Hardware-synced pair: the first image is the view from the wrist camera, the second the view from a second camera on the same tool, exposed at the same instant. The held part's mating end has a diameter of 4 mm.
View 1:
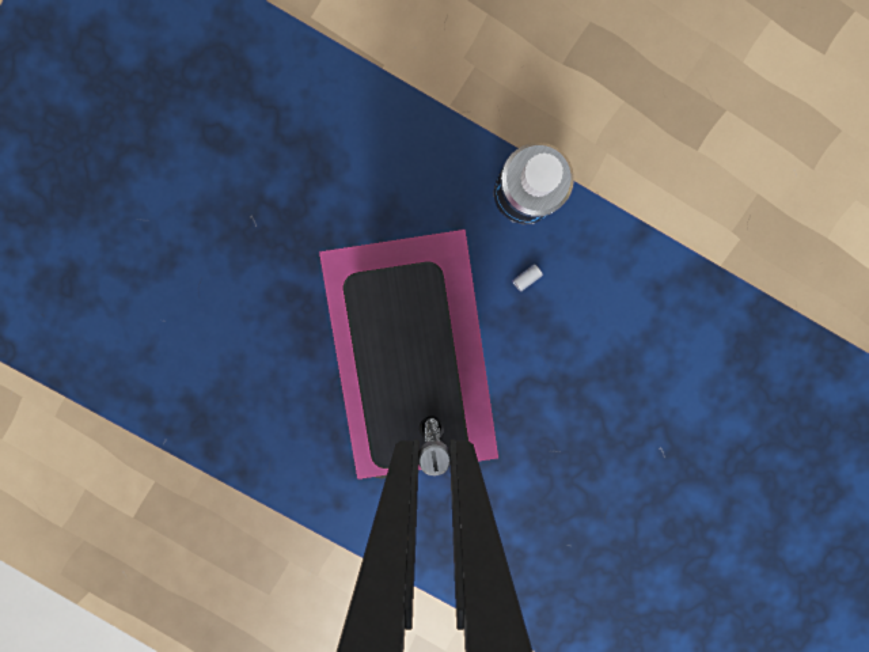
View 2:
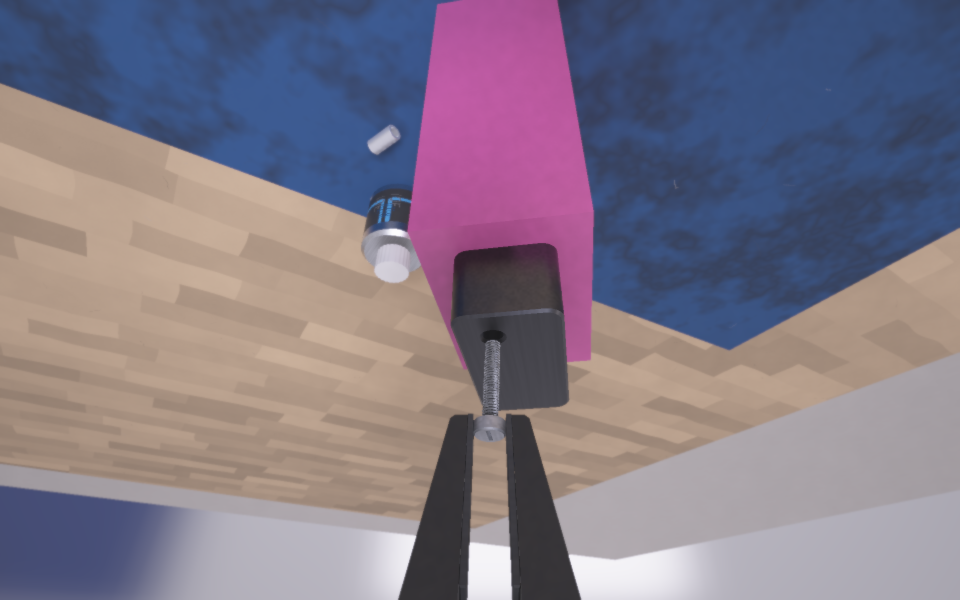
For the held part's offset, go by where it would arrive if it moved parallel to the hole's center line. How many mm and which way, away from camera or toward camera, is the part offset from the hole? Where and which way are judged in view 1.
1 mm toward the camera.
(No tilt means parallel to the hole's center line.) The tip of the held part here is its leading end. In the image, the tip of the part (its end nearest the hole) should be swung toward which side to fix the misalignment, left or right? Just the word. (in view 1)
right
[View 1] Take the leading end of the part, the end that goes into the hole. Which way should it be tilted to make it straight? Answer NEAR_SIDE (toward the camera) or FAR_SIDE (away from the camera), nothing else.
FAR_SIDE
